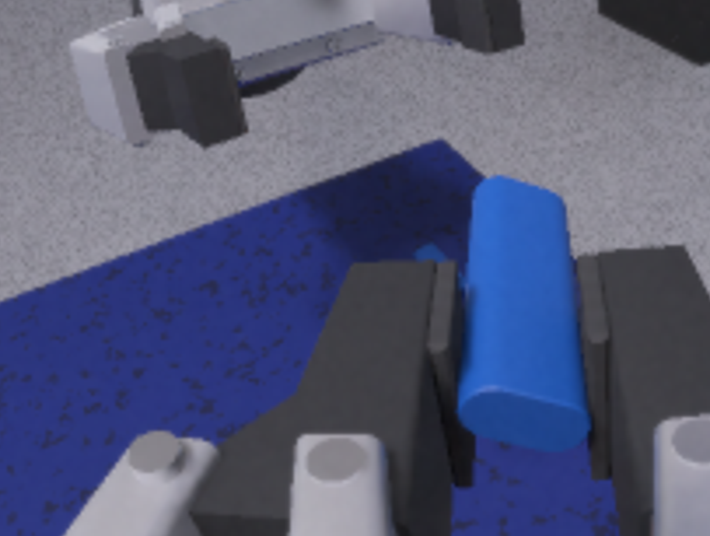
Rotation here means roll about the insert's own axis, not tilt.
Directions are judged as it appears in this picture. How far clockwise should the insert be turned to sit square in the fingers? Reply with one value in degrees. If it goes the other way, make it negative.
-24

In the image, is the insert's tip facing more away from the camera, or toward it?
Away
